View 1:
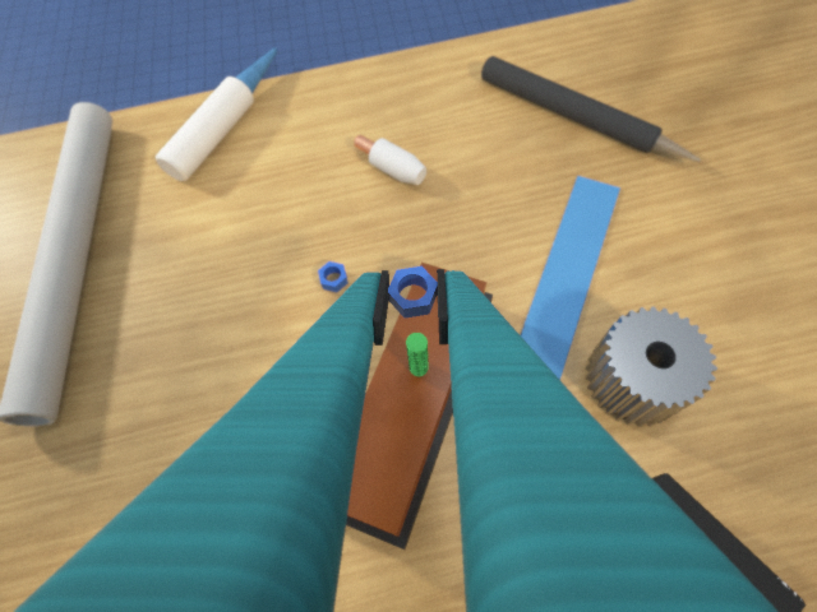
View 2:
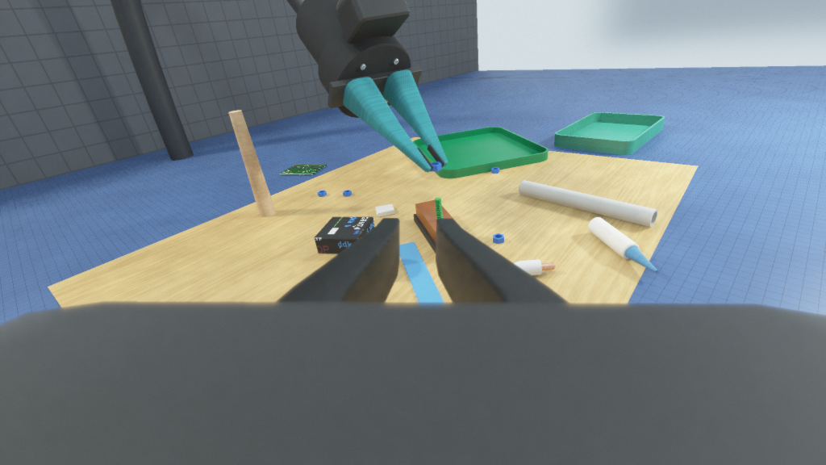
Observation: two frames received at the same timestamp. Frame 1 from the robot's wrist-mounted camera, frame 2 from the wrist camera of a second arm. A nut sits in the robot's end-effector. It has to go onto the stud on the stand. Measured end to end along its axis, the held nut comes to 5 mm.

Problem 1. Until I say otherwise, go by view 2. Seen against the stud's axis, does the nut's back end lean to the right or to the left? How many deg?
0°
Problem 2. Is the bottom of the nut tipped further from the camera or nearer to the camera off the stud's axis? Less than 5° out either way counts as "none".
none
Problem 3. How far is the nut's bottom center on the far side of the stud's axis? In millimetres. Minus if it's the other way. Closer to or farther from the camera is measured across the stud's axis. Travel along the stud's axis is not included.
-0.2
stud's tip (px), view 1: (416, 342)
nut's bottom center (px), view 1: (413, 297)
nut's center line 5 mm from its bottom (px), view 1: (412, 287)
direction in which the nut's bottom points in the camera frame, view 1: [0.04, 0.43, 0.90]
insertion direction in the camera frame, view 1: [0.04, 0.43, 0.90]
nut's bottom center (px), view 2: (435, 169)
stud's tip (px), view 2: (437, 198)
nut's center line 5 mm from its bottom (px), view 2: (435, 164)
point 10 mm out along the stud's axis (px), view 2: (436, 187)
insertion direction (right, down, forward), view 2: [0.10, 0.87, 0.48]
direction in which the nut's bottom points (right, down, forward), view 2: [0.10, 0.87, 0.48]
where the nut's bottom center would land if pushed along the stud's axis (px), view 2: (438, 198)
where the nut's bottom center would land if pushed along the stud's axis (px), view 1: (416, 341)
